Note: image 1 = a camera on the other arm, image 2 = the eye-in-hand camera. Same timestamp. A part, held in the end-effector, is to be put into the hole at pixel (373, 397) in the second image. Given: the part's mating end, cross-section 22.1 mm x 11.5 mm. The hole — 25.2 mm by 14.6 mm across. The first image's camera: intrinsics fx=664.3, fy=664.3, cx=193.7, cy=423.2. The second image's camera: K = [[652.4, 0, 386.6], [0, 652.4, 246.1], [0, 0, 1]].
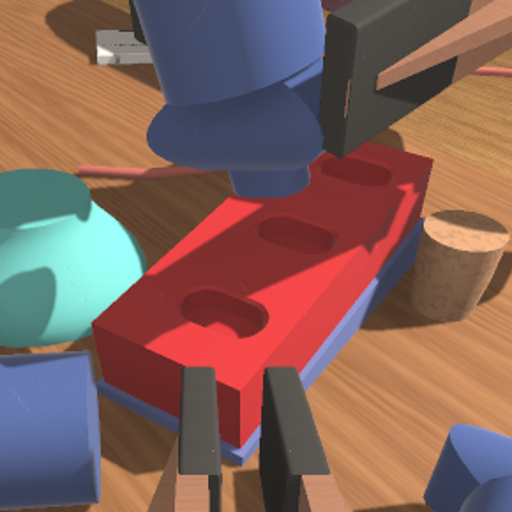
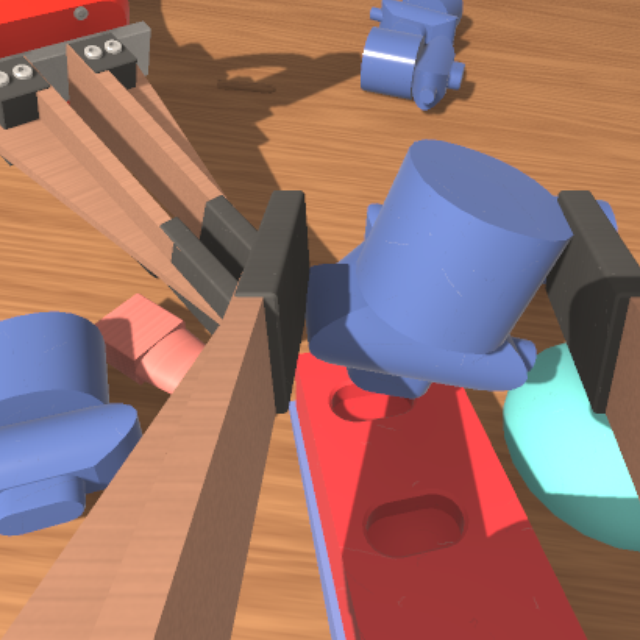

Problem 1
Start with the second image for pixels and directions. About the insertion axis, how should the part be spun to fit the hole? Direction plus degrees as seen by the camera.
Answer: CCW 6°

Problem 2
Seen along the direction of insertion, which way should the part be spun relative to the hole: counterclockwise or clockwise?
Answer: It should be spun counterclockwise.

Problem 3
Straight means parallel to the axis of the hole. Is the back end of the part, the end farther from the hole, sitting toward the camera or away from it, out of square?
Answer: Away from it

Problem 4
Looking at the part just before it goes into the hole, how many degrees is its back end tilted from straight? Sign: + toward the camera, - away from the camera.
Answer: -5°

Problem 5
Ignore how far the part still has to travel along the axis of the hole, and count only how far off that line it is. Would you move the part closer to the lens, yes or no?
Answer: No

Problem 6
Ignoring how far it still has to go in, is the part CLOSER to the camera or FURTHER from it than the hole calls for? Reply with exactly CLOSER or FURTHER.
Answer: CLOSER

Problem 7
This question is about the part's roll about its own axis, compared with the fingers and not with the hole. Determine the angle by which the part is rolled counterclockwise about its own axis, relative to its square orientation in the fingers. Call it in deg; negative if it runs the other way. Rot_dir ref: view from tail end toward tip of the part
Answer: 11

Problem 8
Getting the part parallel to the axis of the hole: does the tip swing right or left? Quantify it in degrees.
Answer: 18° right

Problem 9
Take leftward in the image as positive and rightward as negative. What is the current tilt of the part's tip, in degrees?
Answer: 18°

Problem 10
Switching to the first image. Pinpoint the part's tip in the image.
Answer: (271, 187)

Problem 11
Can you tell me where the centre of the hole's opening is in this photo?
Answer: (221, 310)

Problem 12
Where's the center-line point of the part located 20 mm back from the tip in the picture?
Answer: (252, 106)

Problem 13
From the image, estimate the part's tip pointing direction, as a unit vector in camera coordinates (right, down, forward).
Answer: [0.30, 0.75, 0.59]

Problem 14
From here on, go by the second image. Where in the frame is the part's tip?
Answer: (386, 378)

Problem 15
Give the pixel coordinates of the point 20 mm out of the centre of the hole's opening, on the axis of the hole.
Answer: (377, 348)

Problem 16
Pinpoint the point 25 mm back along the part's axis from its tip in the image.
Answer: (427, 304)

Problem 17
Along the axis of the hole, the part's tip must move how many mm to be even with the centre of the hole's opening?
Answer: 28 mm

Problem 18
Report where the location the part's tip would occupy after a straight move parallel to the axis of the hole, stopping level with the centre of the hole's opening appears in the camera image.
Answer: (378, 450)

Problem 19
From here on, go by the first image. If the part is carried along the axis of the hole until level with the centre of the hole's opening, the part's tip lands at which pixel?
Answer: (268, 276)

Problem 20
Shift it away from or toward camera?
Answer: Toward
